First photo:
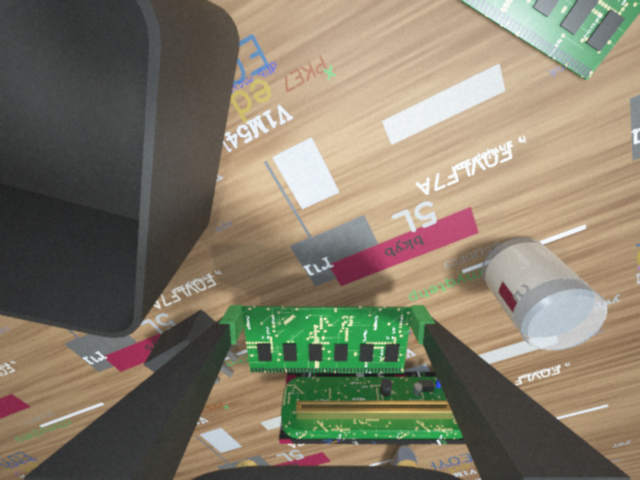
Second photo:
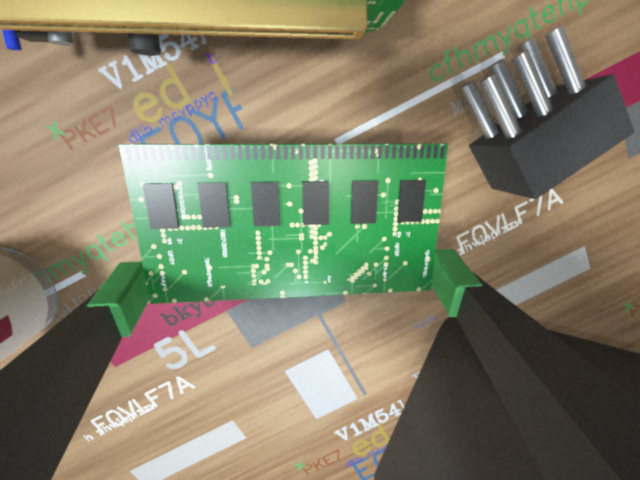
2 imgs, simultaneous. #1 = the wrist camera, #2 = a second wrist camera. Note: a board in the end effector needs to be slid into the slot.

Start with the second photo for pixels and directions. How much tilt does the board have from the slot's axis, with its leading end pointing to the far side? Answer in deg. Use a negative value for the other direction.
-3.0

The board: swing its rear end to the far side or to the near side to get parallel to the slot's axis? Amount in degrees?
Near side, 3.0°

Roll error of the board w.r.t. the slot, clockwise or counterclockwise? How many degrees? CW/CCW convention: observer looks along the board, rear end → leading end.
0.0°

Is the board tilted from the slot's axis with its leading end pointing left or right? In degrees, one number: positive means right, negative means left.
-0.3

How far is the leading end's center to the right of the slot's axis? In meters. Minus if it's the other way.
0.0289
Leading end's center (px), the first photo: x=326, y=371
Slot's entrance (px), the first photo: x=374, y=406
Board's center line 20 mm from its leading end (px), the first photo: x=326, y=345
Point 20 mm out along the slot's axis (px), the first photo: x=376, y=384
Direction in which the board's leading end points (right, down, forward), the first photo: [0.00, 0.90, 0.44]
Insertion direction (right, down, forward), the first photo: [0.00, 0.87, 0.49]
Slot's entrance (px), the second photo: x=162, y=29
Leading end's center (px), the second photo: x=291, y=143
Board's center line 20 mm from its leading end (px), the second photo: x=294, y=215
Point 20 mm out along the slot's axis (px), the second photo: x=173, y=122
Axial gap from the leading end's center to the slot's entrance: 0.0253 m
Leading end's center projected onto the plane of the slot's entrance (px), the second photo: x=288, y=38
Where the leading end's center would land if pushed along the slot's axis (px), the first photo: x=326, y=399
